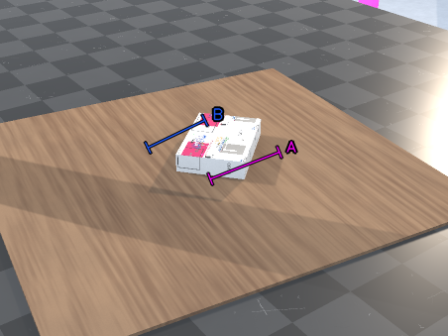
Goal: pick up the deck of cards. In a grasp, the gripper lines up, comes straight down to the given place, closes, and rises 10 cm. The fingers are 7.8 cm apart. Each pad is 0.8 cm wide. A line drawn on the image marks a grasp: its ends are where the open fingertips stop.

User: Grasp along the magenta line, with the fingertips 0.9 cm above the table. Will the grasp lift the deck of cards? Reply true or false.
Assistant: false
